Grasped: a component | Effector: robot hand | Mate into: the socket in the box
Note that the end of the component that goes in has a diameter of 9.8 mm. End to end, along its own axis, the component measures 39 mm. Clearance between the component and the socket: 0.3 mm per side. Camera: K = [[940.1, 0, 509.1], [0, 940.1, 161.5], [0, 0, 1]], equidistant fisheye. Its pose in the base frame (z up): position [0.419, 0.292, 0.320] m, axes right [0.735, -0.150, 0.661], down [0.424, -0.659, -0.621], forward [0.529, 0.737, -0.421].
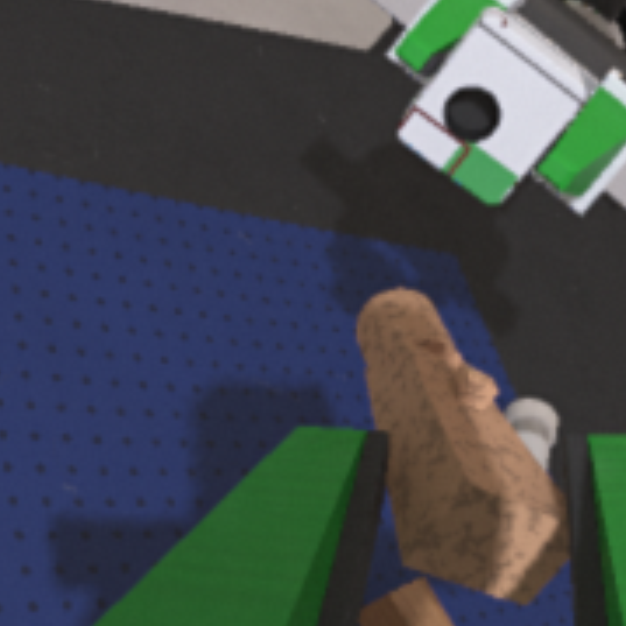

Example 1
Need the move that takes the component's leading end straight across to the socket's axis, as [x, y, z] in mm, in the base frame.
[-0.8, 2.9, 10.2]
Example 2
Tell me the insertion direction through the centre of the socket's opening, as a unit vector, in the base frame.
[0.40, 0.89, -0.22]
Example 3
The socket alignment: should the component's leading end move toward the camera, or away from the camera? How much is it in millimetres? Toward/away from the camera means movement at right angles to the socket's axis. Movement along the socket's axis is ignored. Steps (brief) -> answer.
Tip at (395, 324), socket at (471, 114)
Gap along the axis ≈ 67.7 mm
Pushed straight in, it lands at (441, 161)
Its miss has a component of 53.2 px away from the camera
Scale that way ≈ 5.25 px/mm
Offset = 53.2 / 5.25 = 10.1 mm
So: toward, 10.1 mm
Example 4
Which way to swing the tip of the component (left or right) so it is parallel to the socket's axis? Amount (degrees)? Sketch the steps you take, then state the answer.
Tip at (395, 324)
30 mm back along its center line: (468, 482)
If it were straight, that would be at (355, 470)
The difference has a component of 112.8 px right
At about 11.09 px/mm, that's 112.8 / 11.09 = 10.2 mm
Its rear end leans asin(10.2 / 30) = 20° that way, so its tip points left
So: right, 20°
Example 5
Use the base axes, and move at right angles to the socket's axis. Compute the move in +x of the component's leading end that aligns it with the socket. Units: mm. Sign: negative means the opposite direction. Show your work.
Move right ≈ 3.2 mm, along [0.85, -0.26, 0.46]
Move away from the camera ≈ -10.1 mm, along [0.35, -0.37, -0.86]
x: 3.2 × 0.85 + -10.1 × 0.35 = -0.8 mm
So: -0.8
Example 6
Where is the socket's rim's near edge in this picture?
(478, 87)
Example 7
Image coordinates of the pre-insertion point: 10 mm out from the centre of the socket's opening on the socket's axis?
(469, 127)
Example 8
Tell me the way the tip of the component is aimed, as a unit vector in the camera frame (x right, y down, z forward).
[-0.32, -0.34, 0.88]
